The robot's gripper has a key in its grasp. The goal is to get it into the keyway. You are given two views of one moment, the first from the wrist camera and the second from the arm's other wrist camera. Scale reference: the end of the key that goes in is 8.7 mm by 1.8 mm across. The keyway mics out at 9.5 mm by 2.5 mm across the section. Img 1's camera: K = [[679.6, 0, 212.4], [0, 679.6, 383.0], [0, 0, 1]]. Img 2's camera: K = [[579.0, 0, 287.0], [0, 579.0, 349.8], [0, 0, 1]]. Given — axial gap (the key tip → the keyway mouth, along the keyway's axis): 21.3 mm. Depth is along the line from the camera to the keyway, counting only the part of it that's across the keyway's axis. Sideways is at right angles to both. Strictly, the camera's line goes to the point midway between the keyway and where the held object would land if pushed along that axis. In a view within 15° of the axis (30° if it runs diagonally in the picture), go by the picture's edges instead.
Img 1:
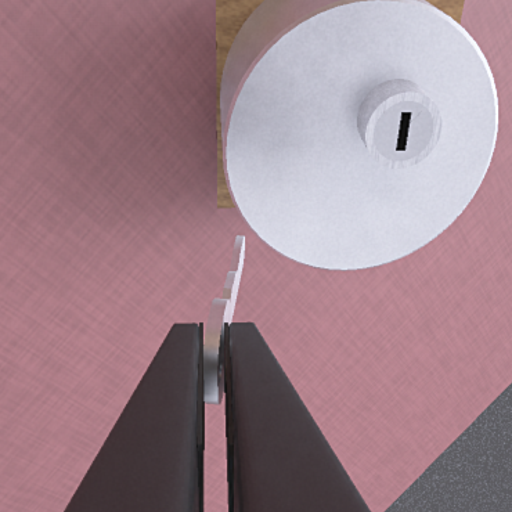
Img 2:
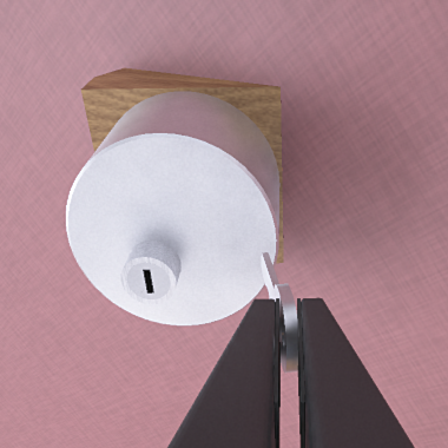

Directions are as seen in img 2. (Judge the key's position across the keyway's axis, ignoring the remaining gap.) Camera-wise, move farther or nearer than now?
Farther

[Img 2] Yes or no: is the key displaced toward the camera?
Yes

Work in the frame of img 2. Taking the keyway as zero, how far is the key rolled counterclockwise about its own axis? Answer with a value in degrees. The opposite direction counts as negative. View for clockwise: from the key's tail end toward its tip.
0

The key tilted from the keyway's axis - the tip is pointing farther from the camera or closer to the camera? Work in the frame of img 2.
farther

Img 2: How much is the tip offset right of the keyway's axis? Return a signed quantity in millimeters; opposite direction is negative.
34.1

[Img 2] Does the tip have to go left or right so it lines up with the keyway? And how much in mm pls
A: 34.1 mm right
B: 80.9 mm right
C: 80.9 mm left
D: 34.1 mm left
D

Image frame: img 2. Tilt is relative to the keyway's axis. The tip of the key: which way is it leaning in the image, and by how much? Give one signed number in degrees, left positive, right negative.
7°

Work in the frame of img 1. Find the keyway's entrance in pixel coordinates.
(403, 131)

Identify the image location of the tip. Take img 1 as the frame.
(241, 240)

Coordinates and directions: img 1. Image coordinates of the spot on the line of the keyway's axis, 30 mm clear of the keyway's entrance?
(435, 176)

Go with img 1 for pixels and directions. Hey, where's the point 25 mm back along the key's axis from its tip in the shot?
(227, 303)

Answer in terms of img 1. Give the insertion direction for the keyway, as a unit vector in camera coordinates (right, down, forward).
[-0.01, -0.61, 0.79]

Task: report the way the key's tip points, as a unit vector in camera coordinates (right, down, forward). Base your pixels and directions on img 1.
[0.15, -0.70, 0.70]

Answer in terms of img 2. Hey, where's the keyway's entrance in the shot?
(148, 281)

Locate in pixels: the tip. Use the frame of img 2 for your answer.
(264, 262)

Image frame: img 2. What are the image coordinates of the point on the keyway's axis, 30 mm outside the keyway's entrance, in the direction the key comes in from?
(130, 332)

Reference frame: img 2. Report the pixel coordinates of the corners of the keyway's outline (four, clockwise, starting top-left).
(142, 269), (150, 269), (154, 293), (147, 293)

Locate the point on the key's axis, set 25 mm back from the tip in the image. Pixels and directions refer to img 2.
(276, 299)

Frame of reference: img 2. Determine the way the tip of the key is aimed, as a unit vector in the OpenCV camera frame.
[-0.16, -0.51, 0.85]

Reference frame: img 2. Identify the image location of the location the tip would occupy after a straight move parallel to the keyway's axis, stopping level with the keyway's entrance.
(266, 230)

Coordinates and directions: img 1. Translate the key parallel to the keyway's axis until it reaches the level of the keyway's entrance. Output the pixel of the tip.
(238, 204)

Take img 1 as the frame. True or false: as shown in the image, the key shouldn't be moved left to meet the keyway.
True

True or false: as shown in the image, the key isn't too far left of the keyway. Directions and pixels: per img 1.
False

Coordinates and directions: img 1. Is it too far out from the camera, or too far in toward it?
Too far out from the camera, 0.9 mm.

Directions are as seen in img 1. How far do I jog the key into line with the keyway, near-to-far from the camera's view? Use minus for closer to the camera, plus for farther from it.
-0.9 mm
